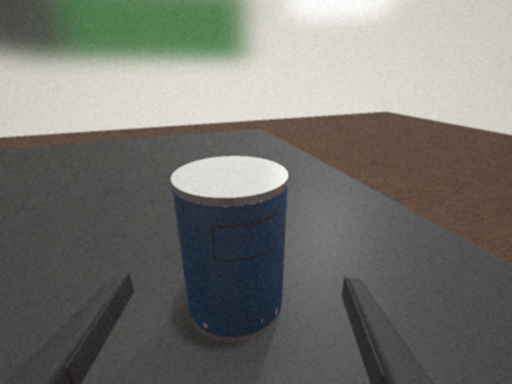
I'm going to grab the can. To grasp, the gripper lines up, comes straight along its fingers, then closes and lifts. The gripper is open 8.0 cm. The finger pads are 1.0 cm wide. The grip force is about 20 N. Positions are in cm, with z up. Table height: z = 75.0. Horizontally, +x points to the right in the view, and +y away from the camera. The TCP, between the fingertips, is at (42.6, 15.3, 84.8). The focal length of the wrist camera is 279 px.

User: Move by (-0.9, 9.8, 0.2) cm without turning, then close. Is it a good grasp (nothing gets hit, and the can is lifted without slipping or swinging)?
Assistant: Yes

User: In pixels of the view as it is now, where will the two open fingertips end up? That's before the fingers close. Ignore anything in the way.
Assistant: (175, 180) and (290, 181)

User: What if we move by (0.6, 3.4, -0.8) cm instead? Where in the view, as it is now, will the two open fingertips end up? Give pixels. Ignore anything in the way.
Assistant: (173, 246) and (333, 248)

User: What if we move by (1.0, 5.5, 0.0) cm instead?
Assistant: (188, 212) and (331, 214)

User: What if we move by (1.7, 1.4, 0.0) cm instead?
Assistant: (185, 259) and (374, 262)

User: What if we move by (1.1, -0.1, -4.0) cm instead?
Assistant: (172, 355) and (356, 359)

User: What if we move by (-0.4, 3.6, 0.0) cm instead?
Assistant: (152, 231) and (313, 233)

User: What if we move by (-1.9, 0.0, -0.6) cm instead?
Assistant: (87, 293) and (292, 297)

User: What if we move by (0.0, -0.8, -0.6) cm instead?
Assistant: (125, 311) and (347, 316)

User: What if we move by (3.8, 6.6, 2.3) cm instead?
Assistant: (238, 167) and (382, 167)
